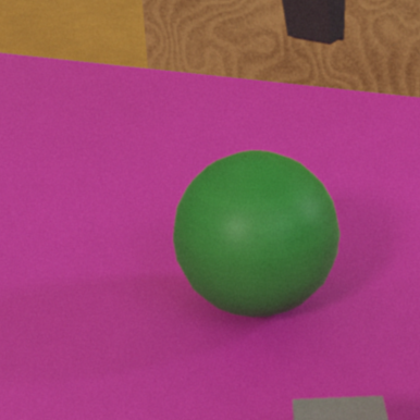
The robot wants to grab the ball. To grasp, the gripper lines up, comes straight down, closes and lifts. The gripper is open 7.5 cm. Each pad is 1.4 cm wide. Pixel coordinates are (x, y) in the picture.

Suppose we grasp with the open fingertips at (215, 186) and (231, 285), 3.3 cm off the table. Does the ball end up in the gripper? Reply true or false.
true
